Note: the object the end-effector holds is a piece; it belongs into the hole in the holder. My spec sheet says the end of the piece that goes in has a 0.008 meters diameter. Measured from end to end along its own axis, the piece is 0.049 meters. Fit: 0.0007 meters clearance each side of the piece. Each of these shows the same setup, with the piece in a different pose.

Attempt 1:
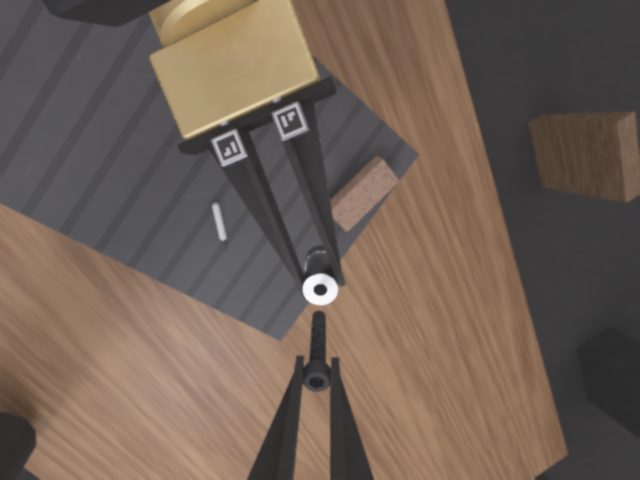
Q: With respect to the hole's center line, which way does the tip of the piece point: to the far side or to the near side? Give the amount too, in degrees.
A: 0°
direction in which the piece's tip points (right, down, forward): [0.02, -0.38, 0.93]
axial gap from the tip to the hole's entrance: 21.9 mm

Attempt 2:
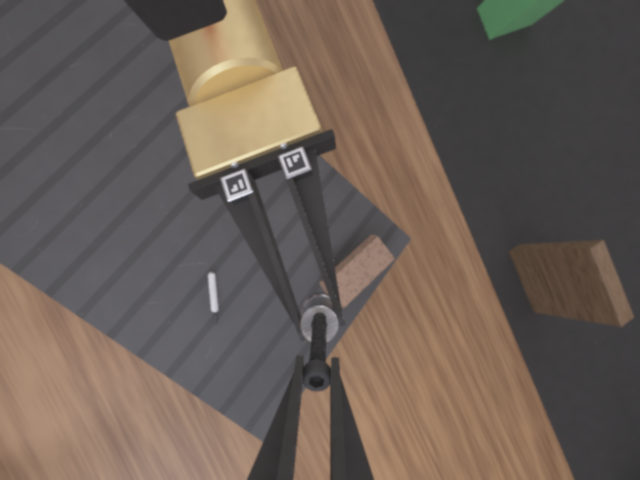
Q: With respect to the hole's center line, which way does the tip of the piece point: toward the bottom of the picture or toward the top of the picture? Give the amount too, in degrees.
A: up, 20°
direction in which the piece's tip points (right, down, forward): [0.03, -0.35, 0.94]
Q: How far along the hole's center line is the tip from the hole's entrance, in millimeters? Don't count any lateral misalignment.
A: Can't tell exactly when looking along the axis: probably 0 to 5 mm. A side view would settle it.

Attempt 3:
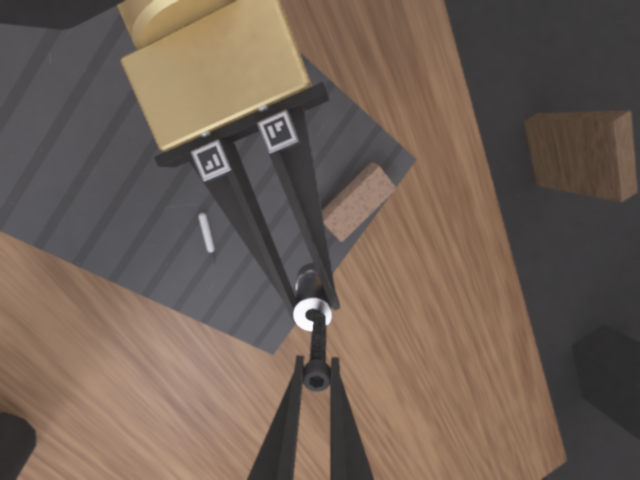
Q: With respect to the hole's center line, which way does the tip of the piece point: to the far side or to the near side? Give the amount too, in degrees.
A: far side, 2°
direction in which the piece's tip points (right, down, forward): [0.03, -0.35, 0.94]
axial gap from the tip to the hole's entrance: 1.1 mm

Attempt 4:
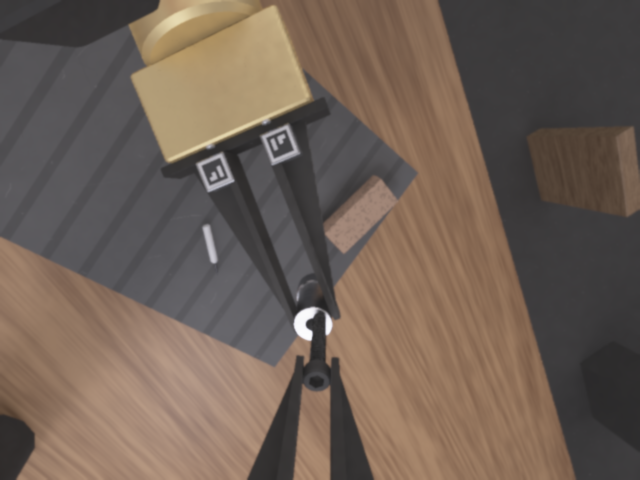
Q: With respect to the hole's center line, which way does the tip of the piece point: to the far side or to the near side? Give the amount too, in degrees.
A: 0°
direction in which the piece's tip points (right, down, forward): [0.03, -0.35, 0.94]
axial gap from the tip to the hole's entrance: 0.3 mm

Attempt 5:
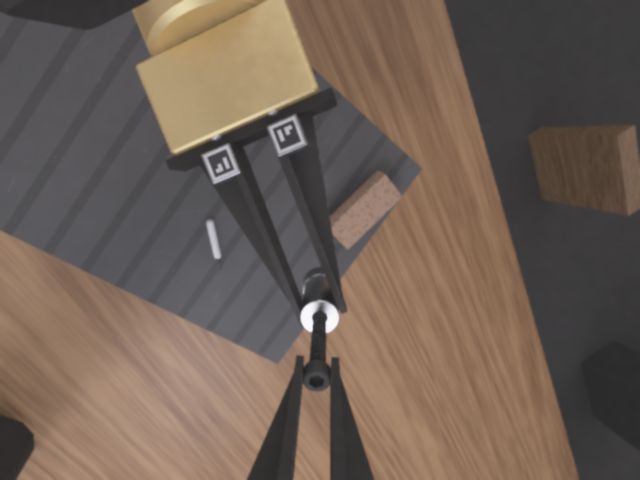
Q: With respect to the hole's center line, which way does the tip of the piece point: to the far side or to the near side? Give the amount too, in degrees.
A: 0°
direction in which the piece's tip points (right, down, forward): [0.03, -0.35, 0.94]
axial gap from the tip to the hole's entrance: 0.2 mm

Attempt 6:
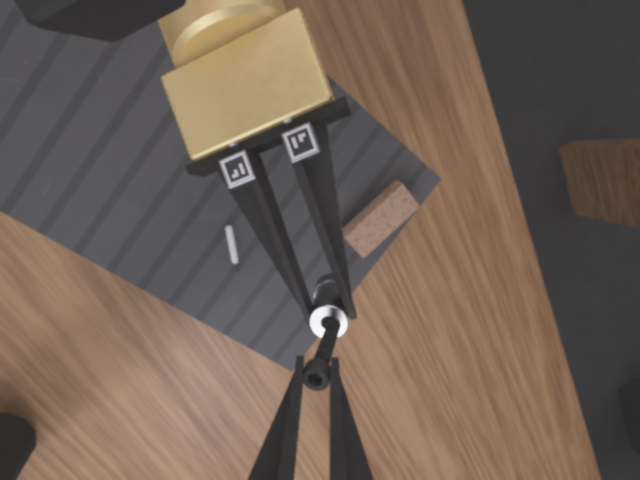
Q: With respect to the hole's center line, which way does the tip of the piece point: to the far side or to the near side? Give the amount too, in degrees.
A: far side, 2°
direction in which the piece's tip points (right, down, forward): [0.21, -0.26, 0.94]
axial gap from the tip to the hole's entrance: 0.6 mm

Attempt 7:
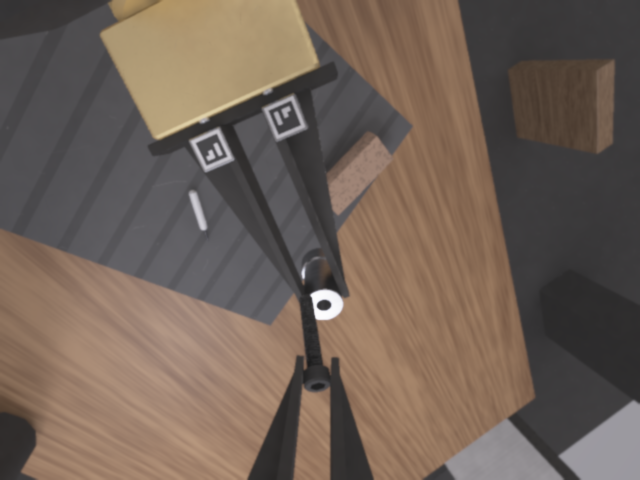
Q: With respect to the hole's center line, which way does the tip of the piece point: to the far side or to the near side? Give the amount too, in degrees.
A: near side, 11°
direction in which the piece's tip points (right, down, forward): [-0.13, -0.65, 0.75]
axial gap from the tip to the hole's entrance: 3.3 mm

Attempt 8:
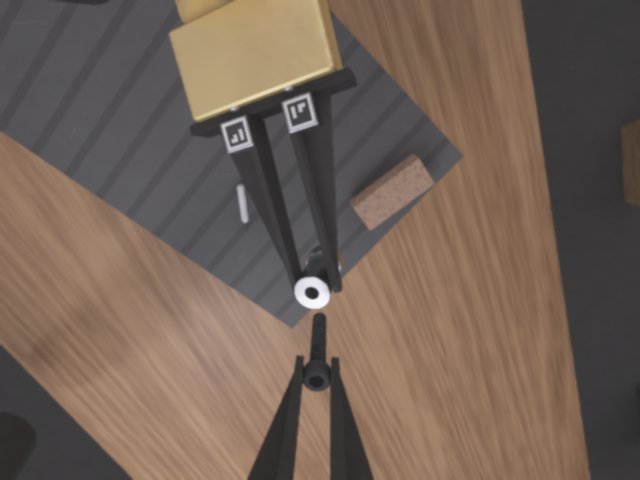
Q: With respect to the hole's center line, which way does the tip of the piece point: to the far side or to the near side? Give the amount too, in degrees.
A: far side, 8°
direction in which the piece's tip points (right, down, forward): [0.03, -0.35, 0.94]
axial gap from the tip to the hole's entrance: 12.0 mm
